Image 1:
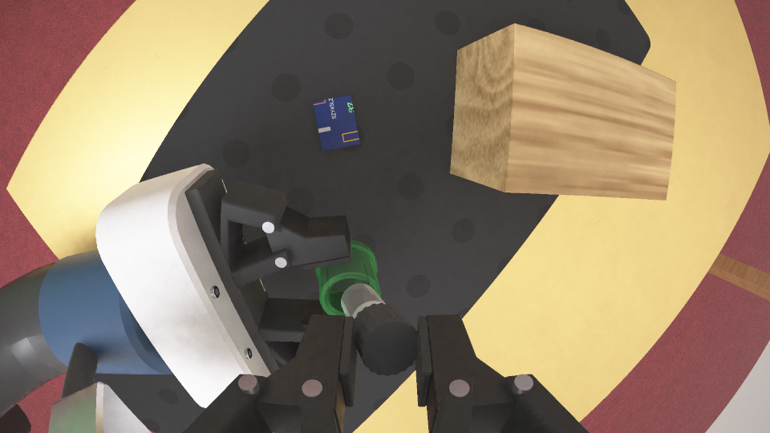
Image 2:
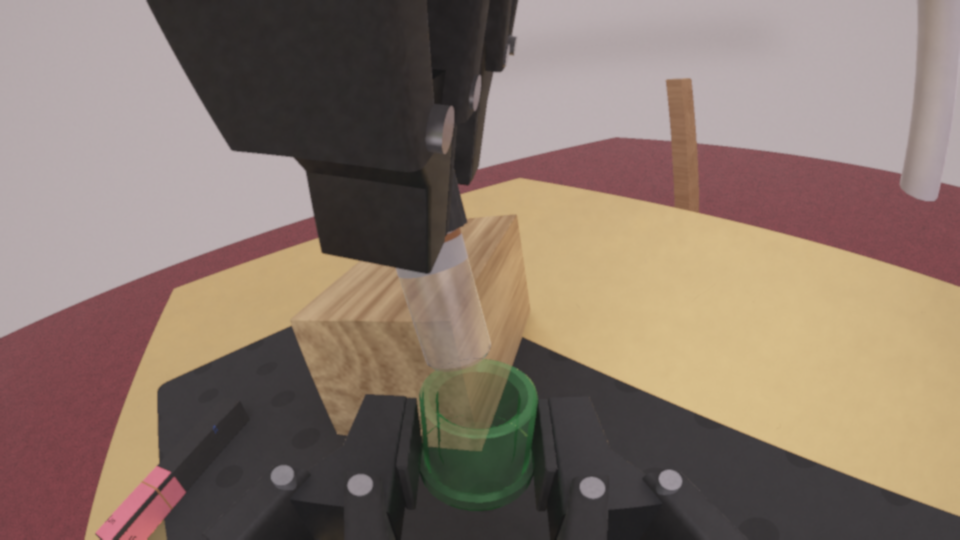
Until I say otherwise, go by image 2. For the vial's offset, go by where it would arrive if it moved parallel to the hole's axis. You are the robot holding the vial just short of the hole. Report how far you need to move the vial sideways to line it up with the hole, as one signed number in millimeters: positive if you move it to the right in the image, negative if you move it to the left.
+3.9 mm

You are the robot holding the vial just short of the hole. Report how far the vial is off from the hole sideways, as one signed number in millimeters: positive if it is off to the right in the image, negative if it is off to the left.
-3.9 mm

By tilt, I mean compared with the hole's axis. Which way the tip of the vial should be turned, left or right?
It should be turned to the left.

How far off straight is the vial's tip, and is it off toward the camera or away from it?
11°, toward the camera

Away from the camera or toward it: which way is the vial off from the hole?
away
